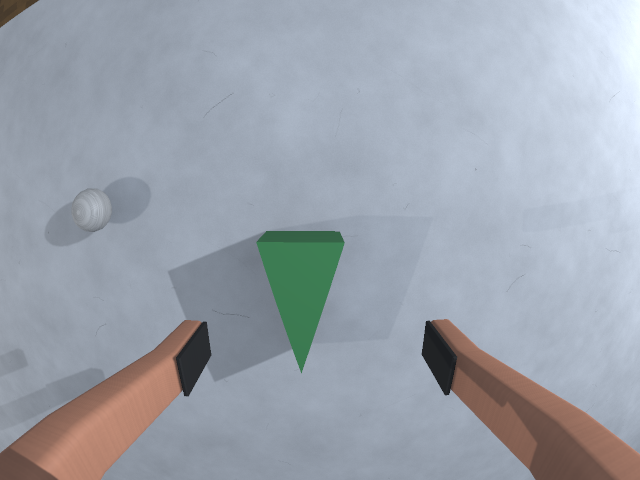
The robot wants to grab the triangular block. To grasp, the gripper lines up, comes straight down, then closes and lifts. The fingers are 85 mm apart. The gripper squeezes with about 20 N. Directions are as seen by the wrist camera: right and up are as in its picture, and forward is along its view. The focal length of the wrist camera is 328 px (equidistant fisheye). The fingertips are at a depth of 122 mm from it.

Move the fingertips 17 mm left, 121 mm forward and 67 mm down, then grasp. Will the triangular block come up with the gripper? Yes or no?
No
